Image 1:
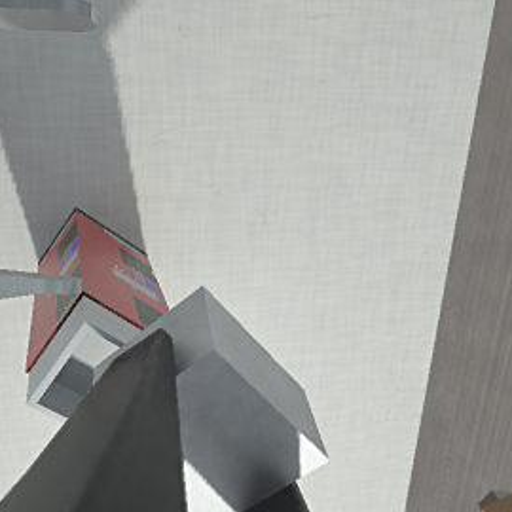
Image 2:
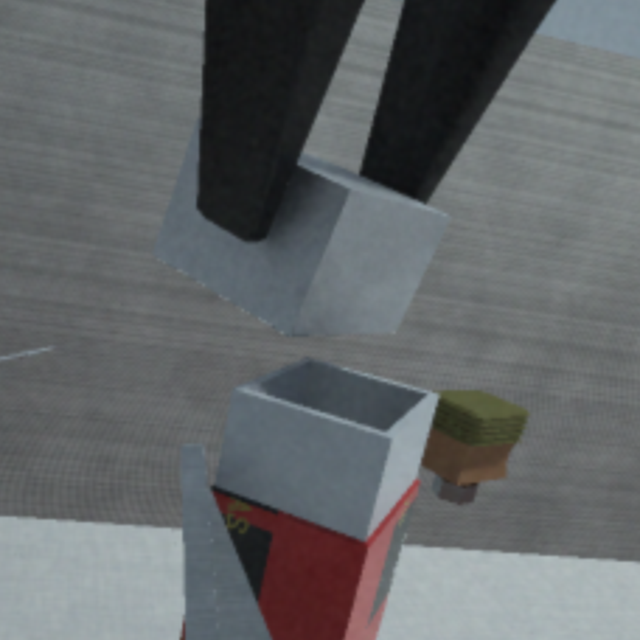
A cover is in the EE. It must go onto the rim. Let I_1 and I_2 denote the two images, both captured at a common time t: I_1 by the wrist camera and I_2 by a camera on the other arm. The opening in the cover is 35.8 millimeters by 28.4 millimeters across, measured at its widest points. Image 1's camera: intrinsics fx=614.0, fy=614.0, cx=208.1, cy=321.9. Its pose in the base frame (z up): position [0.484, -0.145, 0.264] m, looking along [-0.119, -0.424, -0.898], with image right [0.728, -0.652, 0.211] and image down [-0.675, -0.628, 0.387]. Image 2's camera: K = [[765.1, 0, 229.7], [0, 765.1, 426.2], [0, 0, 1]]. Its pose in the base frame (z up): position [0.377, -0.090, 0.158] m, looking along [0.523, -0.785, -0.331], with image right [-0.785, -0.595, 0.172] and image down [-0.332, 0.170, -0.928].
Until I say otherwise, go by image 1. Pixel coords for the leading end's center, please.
x=202, y=377

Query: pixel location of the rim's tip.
x=113, y=394

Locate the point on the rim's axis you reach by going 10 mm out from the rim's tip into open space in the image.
x=116, y=414

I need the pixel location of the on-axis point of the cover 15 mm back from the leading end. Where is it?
x=208, y=419

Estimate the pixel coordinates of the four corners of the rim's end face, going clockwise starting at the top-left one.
x=85, y=320, x=196, y=384, x=137, y=459, x=25, y=404

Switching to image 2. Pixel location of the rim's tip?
x=343, y=391

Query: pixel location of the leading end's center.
x=280, y=296

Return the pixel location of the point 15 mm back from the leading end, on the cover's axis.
x=310, y=222

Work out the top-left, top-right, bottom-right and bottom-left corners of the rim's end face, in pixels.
x=232, y=388, x=307, y=356, x=439, y=394, x=392, y=438

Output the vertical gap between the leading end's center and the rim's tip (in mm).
11.4

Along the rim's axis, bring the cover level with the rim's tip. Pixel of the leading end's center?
x=269, y=352

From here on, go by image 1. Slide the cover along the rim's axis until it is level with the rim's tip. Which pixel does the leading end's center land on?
x=193, y=357

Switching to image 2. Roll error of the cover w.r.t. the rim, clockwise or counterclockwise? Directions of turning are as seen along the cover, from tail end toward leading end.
Clockwise

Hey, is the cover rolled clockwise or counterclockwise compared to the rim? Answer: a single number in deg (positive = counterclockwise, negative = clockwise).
-12

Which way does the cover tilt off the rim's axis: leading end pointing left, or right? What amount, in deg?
11° left

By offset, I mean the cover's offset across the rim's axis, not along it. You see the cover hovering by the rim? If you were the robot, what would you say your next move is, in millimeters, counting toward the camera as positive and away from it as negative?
+17.4 mm

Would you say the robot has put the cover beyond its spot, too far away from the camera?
Yes

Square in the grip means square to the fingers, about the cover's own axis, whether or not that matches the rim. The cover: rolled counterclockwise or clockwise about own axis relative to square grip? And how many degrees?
2° counterclockwise

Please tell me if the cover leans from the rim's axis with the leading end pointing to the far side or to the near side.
Far side

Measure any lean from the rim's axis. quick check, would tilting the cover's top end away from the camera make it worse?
no

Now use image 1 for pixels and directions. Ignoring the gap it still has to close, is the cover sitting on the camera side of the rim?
Yes
